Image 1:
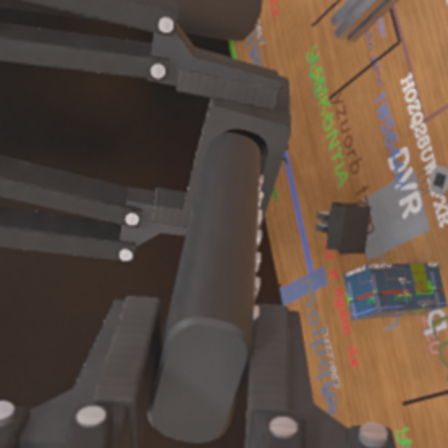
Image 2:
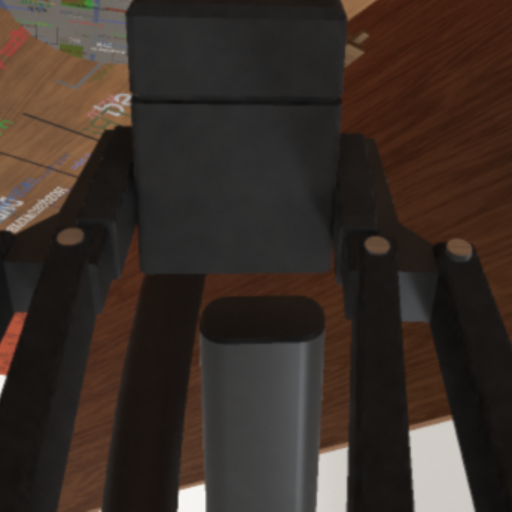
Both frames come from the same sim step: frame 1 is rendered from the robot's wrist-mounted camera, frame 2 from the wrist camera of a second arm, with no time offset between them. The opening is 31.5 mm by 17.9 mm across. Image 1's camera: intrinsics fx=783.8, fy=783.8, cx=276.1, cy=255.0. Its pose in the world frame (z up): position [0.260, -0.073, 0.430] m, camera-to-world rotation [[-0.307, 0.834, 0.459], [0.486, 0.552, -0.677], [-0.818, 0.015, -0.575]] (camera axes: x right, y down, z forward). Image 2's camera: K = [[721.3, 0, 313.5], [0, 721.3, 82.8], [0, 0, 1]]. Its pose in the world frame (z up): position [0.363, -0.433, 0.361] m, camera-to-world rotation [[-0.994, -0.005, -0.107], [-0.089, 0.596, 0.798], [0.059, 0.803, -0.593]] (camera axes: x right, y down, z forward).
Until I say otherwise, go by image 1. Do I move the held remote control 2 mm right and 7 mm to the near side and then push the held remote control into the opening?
Not yet. That move goes the wrong way. Shift the held remote control 2 mm right and 7 mm to the far side. Then push it straight in.
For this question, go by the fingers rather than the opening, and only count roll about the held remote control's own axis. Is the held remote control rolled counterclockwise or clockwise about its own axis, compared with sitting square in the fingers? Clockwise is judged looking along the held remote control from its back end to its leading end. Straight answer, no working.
clockwise
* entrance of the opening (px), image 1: [235, 173]
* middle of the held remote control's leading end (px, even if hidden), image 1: [227, 178]
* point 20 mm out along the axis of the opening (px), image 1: [232, 197]
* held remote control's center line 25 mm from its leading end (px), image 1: [222, 212]
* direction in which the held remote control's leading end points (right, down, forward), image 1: [0.00, -0.47, 0.88]
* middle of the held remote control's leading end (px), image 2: [262, 315]
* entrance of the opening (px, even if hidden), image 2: [237, 235]
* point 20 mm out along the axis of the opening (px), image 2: [237, 304]
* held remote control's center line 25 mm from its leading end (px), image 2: [262, 394]
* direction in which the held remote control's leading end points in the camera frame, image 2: [0.03, -0.92, -0.38]
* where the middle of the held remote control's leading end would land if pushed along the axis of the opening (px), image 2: [264, 244]
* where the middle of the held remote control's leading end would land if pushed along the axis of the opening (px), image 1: [230, 154]
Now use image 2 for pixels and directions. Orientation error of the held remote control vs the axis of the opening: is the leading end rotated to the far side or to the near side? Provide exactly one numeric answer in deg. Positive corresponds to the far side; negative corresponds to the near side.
0
